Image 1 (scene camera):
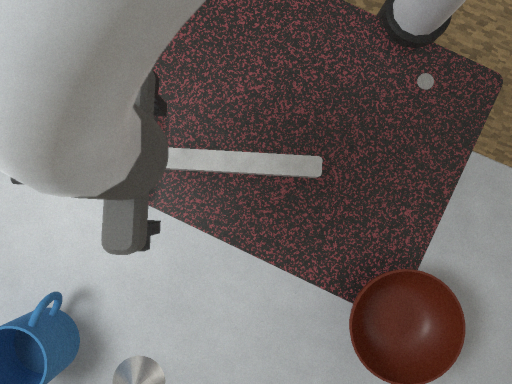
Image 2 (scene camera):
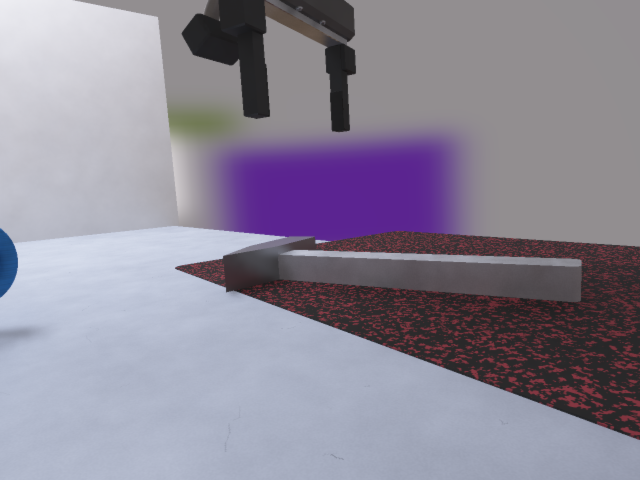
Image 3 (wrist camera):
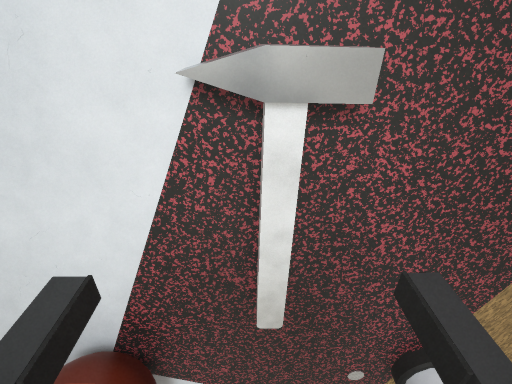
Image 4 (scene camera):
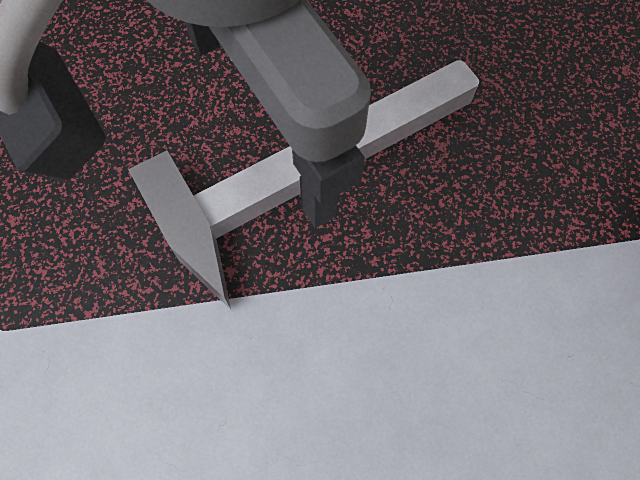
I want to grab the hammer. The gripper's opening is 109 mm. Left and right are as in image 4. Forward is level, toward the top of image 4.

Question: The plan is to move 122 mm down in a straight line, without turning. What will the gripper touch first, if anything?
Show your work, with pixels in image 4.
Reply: Path of the gripper's tip: (258, 123) to (274, 216)
Height above the table: 130 mm to 8 mm
Nothing is in the way.
Answer: Nothing
